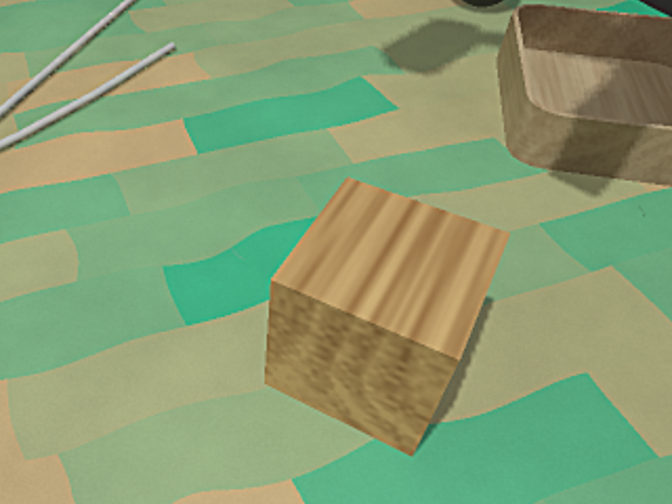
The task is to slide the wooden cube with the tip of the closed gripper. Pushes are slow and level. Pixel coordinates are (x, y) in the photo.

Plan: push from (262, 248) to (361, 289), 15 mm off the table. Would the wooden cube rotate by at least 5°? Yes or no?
Yes
